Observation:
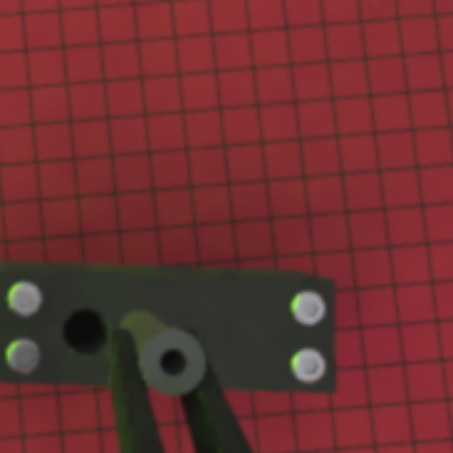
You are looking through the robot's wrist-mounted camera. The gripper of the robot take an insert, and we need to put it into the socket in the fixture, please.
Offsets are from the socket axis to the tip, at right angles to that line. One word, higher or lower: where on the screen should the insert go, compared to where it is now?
lower
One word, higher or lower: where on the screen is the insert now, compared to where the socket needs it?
higher
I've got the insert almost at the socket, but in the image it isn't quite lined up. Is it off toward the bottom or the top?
top
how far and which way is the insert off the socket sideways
7.5 mm right
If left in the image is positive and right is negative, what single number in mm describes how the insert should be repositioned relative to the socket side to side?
+7.5 mm
